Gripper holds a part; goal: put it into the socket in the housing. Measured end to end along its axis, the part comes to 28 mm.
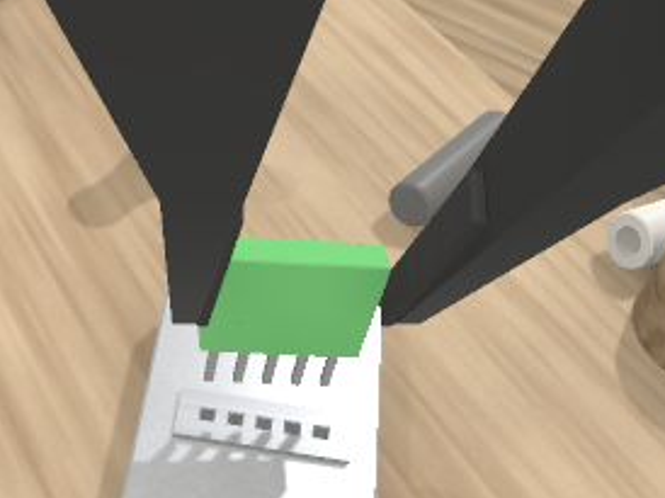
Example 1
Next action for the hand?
Swing the part's top 5 deg towards the camera, pivoting on its leading end. Roll it 11 deg clockwise, as seen from its top. Move the part 1 mm right and 3 mm towards the camera. Then push it straight in.
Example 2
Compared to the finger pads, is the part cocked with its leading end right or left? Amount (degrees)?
Left, 4 deg
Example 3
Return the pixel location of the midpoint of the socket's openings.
(263, 423)
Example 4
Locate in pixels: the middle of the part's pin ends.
(266, 381)
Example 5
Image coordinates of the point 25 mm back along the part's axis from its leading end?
(298, 266)
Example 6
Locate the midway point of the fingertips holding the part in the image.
(293, 306)
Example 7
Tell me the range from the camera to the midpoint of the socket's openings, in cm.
17.6 cm
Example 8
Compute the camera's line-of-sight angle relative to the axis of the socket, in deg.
39 deg
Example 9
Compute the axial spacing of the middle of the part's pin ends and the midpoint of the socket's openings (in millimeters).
8 mm
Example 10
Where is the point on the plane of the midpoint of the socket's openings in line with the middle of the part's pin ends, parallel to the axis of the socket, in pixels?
(259, 408)
